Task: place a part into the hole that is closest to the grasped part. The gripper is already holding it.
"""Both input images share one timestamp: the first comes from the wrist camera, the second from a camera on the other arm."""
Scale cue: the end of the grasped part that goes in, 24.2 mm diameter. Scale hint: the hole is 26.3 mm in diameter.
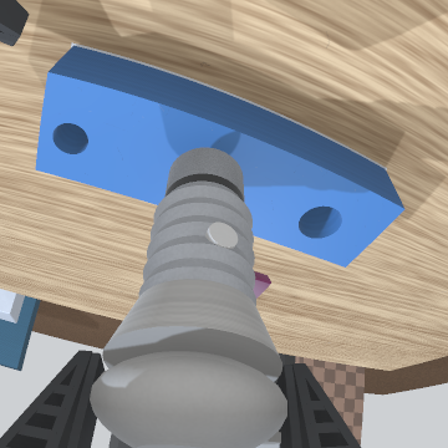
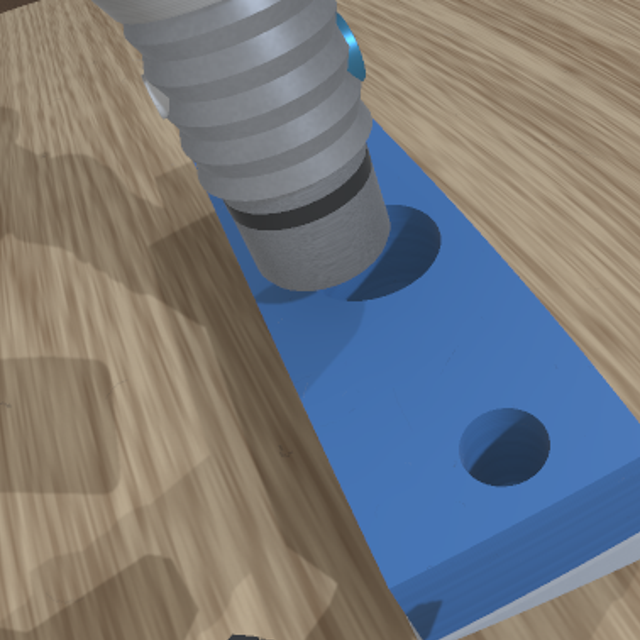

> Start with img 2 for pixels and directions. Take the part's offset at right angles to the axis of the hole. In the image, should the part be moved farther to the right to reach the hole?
Yes
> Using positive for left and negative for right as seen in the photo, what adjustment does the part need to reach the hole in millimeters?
-8 mm
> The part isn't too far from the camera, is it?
No, it isn't.
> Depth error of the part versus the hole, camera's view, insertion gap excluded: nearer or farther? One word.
nearer
